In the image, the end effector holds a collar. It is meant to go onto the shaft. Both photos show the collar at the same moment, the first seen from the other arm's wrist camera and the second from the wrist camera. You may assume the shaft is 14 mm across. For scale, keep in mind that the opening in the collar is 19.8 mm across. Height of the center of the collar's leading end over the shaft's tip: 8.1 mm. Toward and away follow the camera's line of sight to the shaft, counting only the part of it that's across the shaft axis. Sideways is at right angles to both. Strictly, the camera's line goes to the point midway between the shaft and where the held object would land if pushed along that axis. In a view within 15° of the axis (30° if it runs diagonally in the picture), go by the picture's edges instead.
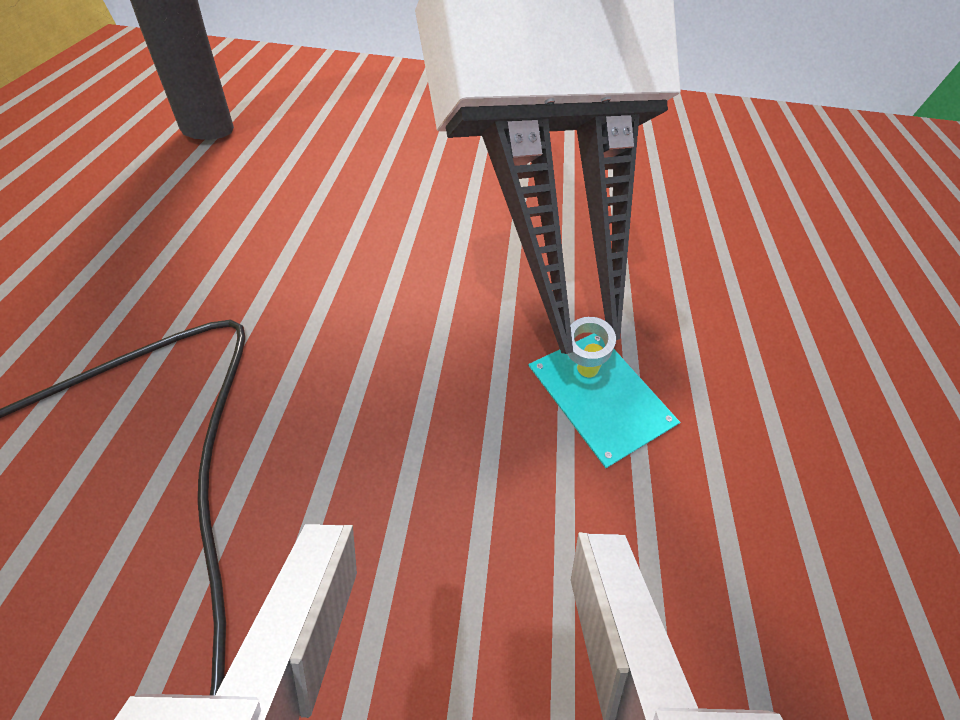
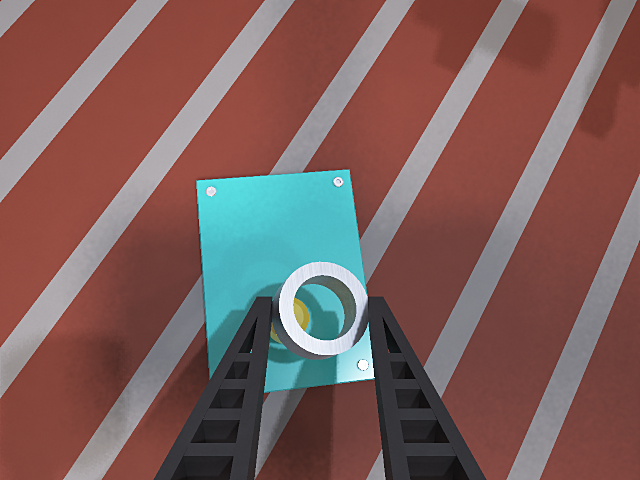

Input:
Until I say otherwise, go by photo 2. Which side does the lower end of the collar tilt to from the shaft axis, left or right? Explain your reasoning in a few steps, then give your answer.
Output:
Lower end at (314, 314)
10 mm back along its center line: (324, 308)
If it were straight, that would be at (317, 309)
The difference has a component of 6.3 px right
At about 3.31 px/mm, that's 6.3 / 3.31 = 1.9 mm
Its back end leans asin(1.9 / 10) = 11° that way, so its lower end points left
So: left
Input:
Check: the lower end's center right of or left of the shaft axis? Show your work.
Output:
Lower end at (314, 314), shaft at (288, 316)
Gap along the axis ≈ 8.1 mm
Pushed straight on, it lands at (312, 317)
Its miss has a component of 24.0 px right
Scale that way ≈ 3.03 px/mm
Offset = 24.0 / 3.03 = 7.9 mm
So: right
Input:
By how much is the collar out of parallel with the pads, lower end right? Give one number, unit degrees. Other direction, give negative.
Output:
-17
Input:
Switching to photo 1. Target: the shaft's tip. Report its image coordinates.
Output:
(596, 350)
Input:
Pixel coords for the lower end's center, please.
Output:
(588, 346)
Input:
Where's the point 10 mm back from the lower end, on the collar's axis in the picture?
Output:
(590, 338)
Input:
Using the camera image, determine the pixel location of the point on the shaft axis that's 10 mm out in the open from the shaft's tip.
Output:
(600, 341)
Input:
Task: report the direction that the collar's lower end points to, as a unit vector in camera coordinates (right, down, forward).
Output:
[0.10, 0.45, 0.89]
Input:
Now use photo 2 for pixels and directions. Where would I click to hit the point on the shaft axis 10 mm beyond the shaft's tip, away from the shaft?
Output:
(290, 312)
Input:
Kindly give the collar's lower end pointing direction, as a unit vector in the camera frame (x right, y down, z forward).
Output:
[-0.29, 0.31, 0.90]
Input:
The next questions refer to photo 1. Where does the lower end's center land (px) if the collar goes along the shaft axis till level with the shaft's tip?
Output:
(585, 353)
